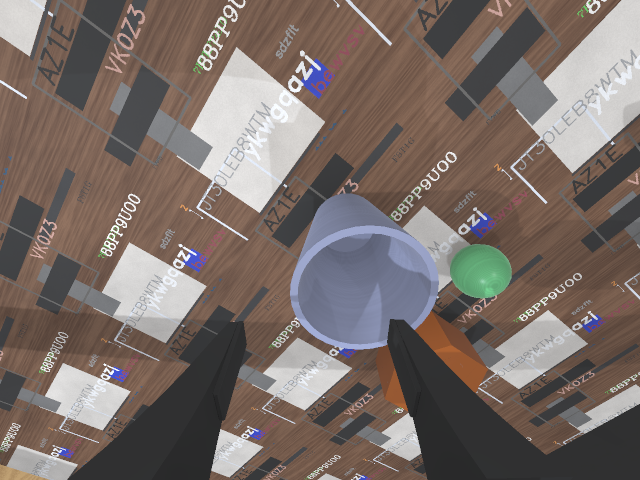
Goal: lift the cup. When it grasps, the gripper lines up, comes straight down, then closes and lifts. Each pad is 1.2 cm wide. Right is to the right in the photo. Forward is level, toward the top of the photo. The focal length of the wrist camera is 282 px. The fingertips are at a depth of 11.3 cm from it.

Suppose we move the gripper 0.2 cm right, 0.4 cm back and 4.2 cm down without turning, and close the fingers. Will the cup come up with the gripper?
Yes

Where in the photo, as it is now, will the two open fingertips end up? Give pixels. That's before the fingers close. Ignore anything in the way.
[267, 282] and [373, 280]

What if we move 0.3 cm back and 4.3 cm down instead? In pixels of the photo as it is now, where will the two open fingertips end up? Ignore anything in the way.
[263, 279] and [369, 277]

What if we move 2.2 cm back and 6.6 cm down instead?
[272, 285] and [360, 284]

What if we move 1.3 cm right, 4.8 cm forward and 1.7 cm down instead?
[275, 203] and [423, 202]

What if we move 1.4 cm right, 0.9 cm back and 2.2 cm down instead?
[286, 314] and [404, 313]

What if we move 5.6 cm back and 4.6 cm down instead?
[271, 348] and [361, 347]

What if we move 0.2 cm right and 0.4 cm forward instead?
[249, 325] and [394, 323]

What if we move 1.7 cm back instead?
[249, 362] and [384, 360]

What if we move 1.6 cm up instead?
[235, 365] and [398, 362]
